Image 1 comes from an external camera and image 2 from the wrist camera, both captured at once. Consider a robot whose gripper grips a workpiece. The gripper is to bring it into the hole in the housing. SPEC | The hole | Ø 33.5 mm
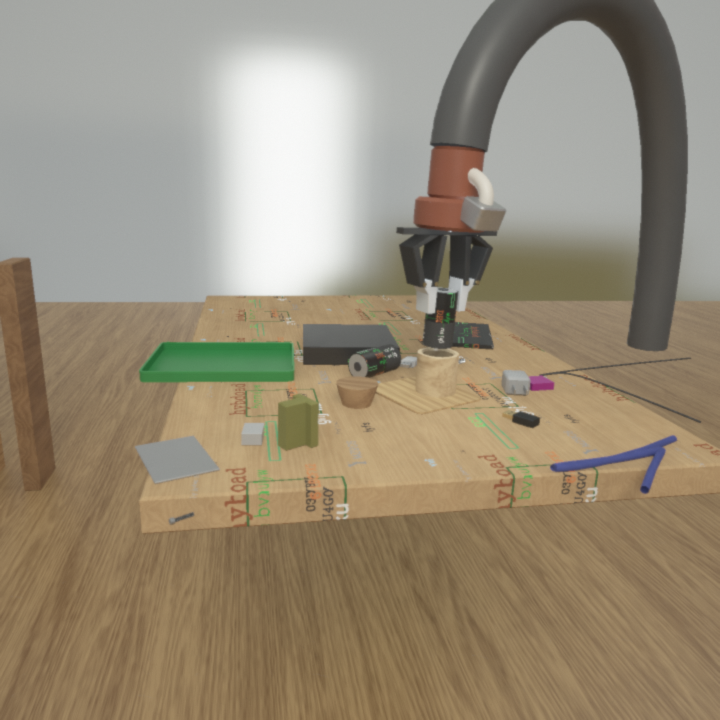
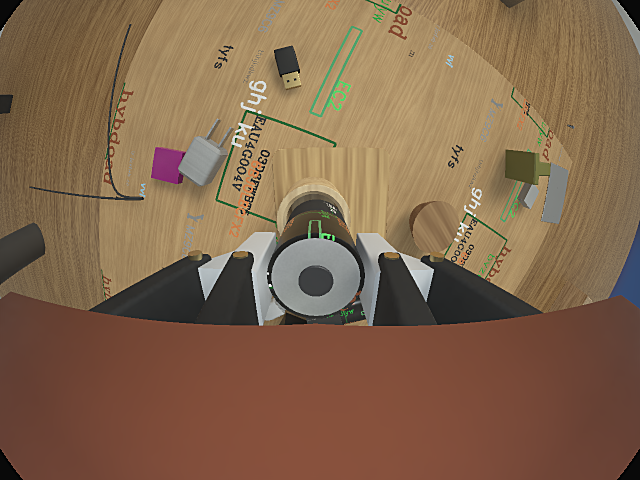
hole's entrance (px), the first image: (438, 352)
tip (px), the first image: (437, 345)
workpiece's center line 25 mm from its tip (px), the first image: (439, 322)
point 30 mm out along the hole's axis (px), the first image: (440, 325)
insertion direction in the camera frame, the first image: [-0.03, 0.96, 0.28]
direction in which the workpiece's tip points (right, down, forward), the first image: [-0.07, 0.96, 0.29]
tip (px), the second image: (316, 227)
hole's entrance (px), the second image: (313, 221)
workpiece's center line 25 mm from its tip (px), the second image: (316, 242)
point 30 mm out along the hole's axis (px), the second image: (314, 239)
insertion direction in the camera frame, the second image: [-0.04, -0.36, 0.93]
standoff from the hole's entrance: 8.4 mm
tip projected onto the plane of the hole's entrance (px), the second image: (315, 223)
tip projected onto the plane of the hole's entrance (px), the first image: (436, 352)

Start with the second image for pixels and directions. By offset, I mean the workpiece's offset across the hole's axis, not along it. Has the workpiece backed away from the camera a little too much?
Yes

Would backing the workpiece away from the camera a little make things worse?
Yes

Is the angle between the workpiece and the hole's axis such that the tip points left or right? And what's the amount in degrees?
1° right

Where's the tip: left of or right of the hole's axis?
right

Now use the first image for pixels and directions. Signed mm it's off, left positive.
1.7 mm
